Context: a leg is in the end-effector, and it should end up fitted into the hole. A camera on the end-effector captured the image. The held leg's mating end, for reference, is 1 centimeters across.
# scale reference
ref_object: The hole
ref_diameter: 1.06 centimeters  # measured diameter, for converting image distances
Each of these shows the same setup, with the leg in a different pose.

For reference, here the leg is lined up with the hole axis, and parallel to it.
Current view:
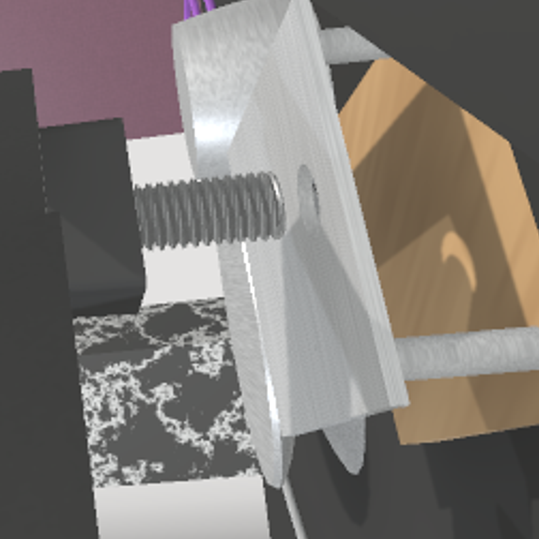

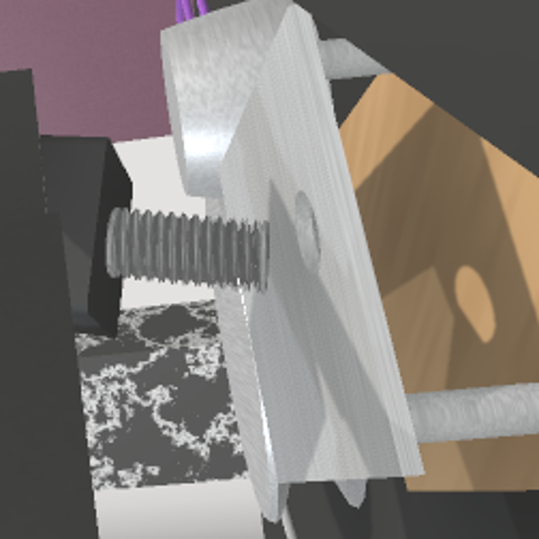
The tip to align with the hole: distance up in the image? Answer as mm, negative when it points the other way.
+2.6

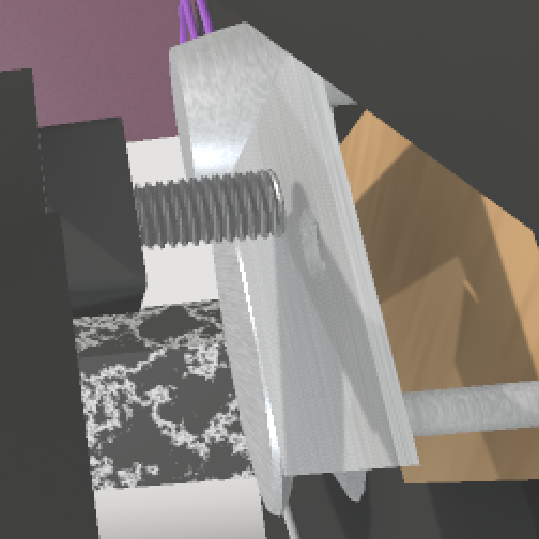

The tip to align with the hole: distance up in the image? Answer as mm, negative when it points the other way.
-6.4

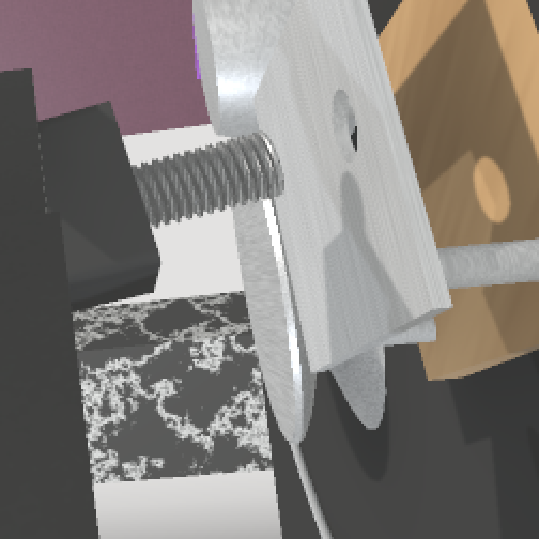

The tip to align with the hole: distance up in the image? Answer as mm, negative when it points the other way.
+4.2

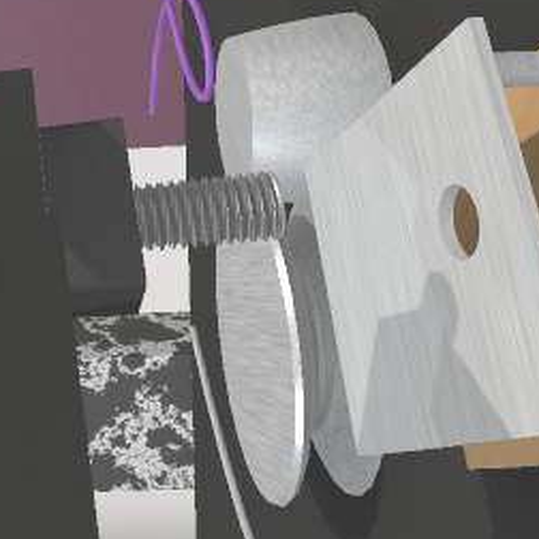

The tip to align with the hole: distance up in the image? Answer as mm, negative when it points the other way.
-3.1

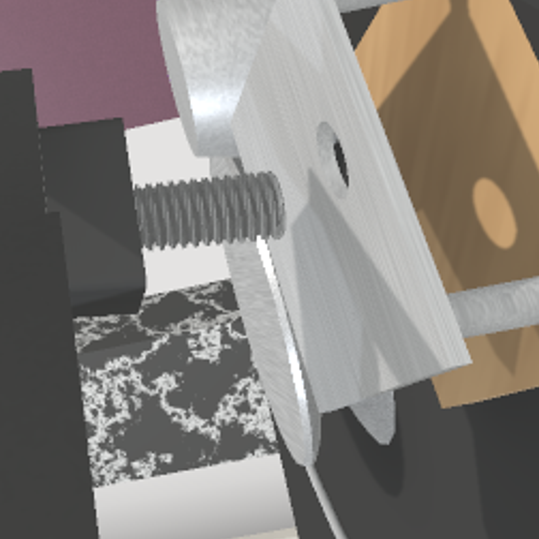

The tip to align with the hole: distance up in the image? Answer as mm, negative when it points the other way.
+4.4
